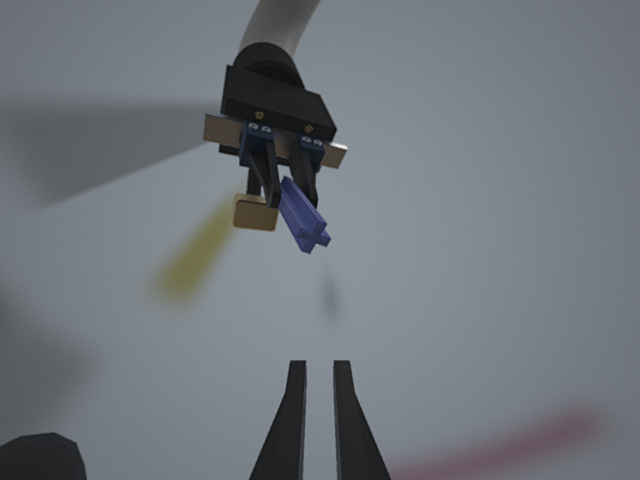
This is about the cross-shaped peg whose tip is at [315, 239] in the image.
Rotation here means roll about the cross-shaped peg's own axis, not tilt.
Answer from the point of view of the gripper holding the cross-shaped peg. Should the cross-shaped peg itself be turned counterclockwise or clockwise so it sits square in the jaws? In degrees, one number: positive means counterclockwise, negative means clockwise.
-14

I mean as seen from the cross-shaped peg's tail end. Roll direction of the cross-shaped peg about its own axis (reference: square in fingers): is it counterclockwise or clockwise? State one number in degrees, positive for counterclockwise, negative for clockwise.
14

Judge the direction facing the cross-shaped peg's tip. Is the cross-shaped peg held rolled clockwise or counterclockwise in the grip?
Clockwise

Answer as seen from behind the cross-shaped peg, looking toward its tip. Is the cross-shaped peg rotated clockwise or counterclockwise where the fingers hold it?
Counterclockwise
